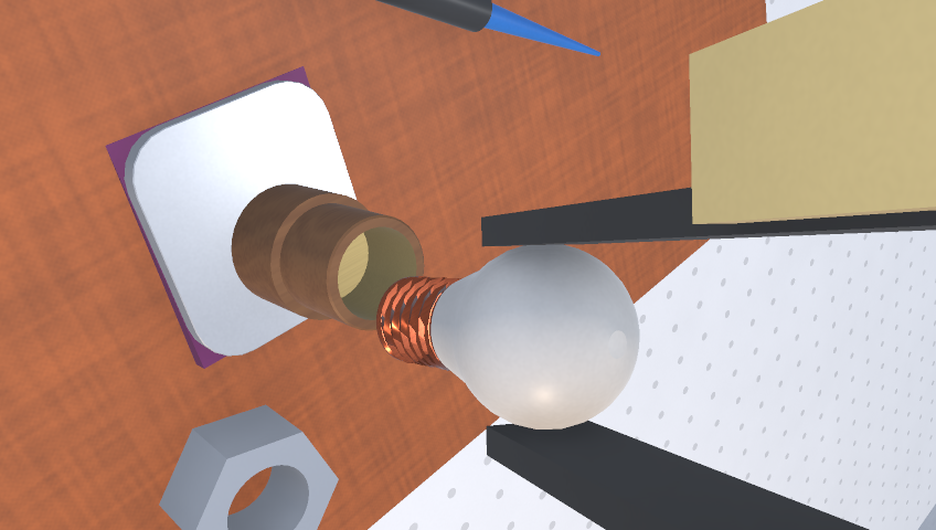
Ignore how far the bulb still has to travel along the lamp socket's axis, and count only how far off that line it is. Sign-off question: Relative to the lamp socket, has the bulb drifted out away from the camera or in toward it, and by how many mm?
Out away from the camera, 7.3 mm
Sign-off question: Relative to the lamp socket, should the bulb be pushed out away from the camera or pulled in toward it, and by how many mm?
In toward the camera, 7.3 mm
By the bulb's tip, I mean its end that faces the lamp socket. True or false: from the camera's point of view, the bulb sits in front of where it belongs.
False
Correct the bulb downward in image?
No
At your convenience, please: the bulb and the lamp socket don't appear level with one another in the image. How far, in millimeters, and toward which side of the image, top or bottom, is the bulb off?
Toward the bottom, 6.1 mm
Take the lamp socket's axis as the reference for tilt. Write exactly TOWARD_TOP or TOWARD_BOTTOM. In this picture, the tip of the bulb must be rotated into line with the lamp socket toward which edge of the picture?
TOWARD_TOP
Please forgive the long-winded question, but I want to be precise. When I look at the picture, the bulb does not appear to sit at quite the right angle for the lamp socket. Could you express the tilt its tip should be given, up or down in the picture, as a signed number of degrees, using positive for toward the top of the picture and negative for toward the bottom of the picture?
+8.5°
